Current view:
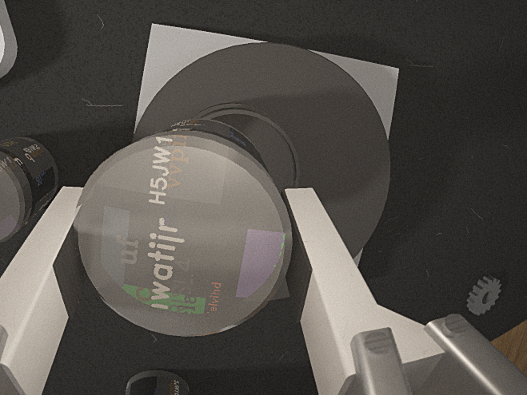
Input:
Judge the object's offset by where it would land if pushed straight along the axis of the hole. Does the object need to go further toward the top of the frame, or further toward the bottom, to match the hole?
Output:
Further toward the bottom
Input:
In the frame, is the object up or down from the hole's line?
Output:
It's up from the line in the frame.
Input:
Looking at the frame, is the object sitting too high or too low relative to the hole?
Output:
Too high
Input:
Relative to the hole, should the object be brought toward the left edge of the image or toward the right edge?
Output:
It should be brought toward the right edge.
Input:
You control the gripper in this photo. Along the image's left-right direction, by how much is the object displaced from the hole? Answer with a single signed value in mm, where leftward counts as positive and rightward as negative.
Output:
+14.9 mm
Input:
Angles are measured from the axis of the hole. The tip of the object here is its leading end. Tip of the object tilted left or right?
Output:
Right
